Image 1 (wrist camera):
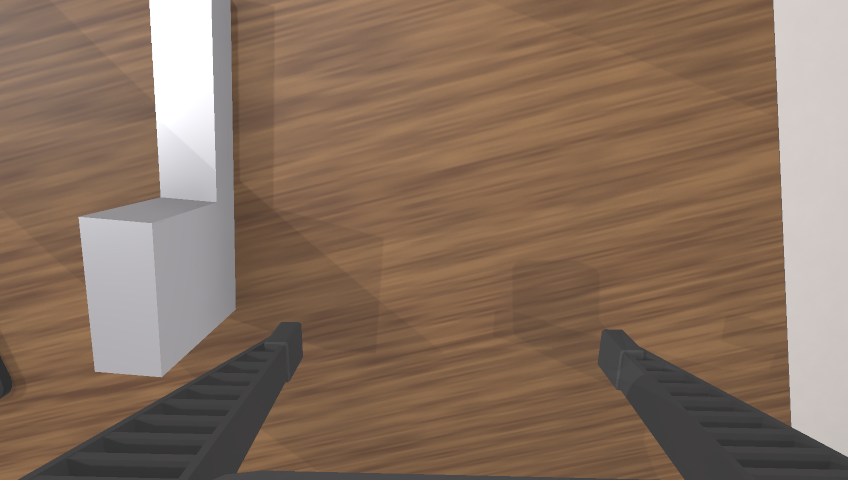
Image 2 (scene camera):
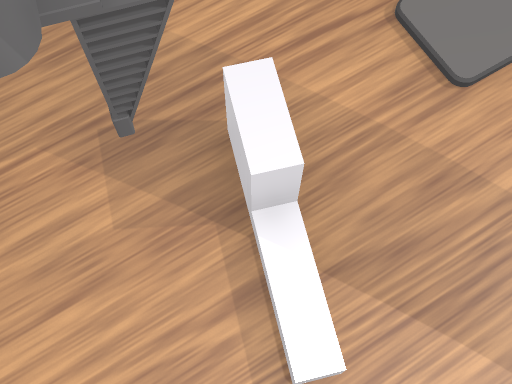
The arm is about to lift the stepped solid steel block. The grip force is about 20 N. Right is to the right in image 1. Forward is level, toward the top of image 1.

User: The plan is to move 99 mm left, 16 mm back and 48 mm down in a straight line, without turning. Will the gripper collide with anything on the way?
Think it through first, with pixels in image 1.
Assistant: Path of the gripper's tip: (450, 343) to (232, 326)
Height above the table: 72 mm to 24 mm
After 52 mm, a finger hits the stepped solid steel block at (157, 333).
Answer: Yes.
